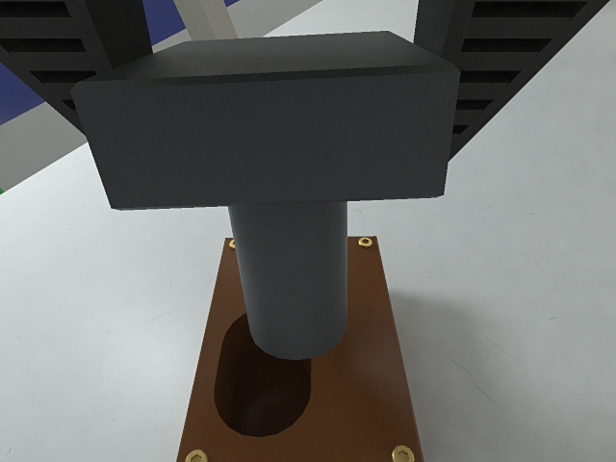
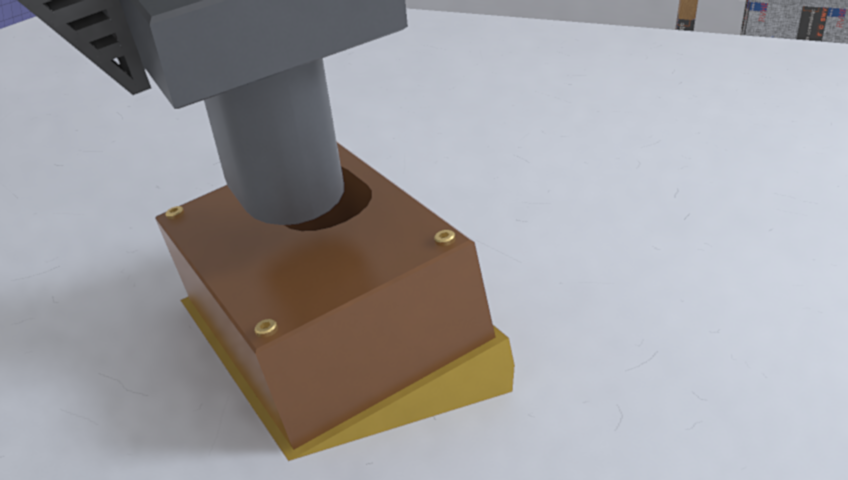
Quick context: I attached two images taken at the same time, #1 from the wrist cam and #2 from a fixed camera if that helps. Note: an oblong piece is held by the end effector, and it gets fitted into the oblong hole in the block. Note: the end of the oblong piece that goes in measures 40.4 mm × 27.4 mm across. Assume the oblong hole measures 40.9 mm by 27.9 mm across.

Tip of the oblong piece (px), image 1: [299, 303]
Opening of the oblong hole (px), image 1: [264, 363]
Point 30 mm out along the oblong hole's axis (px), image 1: [255, 301]
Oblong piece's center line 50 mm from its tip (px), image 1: [285, 141]
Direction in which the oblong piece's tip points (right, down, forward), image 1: [0.05, 0.87, 0.50]
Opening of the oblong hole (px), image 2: [316, 195]
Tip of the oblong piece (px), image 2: [283, 179]
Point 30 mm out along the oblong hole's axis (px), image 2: [287, 104]
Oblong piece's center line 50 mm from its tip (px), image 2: [247, 14]
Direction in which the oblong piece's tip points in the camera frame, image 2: [0.08, 0.75, 0.65]
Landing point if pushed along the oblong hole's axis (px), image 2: [298, 224]
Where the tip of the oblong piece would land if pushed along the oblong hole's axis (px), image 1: [300, 332]
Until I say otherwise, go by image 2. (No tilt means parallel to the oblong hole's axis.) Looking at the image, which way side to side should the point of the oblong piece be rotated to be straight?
Right
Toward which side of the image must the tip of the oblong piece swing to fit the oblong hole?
Right
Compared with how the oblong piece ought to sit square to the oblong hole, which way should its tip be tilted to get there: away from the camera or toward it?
Toward it
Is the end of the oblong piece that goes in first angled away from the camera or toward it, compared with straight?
away
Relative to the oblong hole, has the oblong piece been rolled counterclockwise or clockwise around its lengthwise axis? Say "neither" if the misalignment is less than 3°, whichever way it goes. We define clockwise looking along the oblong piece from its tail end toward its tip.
neither
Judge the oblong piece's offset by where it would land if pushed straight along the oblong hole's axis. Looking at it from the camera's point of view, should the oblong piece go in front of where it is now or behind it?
behind
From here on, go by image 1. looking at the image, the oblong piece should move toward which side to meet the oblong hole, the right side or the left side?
the left side
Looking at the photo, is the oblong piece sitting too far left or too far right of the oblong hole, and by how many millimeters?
Too far right, 11.8 mm
